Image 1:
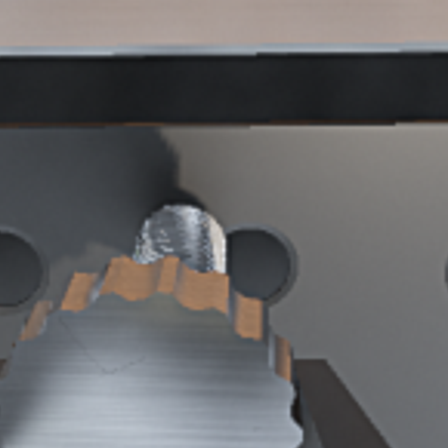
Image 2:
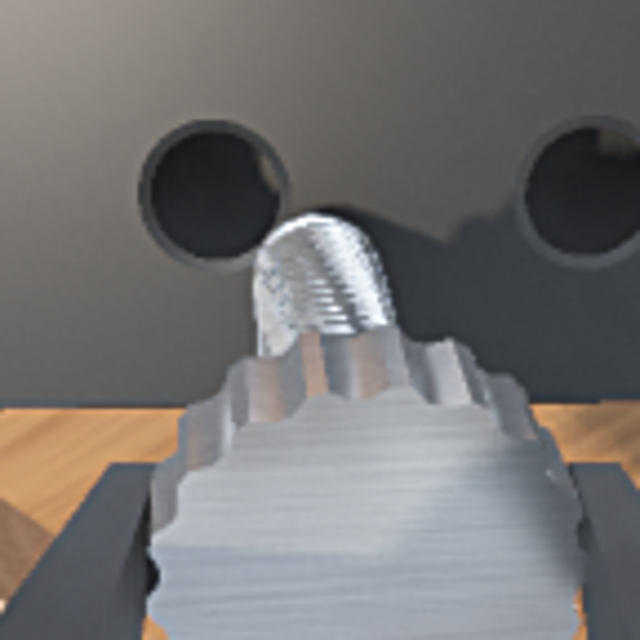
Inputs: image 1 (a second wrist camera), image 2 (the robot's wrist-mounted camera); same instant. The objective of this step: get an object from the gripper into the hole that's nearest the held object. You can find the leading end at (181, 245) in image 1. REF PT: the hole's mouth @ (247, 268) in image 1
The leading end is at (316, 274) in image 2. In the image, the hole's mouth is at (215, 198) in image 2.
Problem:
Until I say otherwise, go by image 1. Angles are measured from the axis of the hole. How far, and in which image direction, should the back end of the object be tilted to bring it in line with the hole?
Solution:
4° to the right
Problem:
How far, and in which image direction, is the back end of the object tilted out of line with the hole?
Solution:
4° to the left
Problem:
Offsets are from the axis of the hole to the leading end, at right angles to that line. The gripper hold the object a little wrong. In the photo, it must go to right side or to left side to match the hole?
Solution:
Right side
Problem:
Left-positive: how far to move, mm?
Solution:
-14.4 mm
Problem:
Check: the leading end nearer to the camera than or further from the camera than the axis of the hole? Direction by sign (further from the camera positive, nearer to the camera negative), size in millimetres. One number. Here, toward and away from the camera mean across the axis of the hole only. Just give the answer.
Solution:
-12.1
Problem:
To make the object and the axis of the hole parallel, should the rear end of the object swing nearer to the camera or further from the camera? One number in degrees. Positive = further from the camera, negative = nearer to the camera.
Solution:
7
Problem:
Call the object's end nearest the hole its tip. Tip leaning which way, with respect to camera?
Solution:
Away from the camera.
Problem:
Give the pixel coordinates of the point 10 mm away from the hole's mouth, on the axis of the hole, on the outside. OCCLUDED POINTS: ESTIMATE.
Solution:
(251, 289)
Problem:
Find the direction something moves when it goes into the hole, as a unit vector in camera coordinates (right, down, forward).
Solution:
[0.00, -0.59, 0.81]
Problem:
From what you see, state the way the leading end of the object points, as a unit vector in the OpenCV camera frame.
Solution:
[0.09, -0.49, 0.87]
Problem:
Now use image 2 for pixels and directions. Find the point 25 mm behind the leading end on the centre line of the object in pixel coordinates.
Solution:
(328, 343)
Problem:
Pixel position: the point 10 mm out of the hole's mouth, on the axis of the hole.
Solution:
(209, 213)
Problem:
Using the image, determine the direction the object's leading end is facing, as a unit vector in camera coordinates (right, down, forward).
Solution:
[-0.10, -0.55, 0.83]
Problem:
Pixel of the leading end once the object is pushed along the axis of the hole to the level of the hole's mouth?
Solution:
(318, 260)
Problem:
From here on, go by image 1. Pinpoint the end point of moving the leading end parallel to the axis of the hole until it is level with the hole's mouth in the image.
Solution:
(180, 230)
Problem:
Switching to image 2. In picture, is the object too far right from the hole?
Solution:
Yes
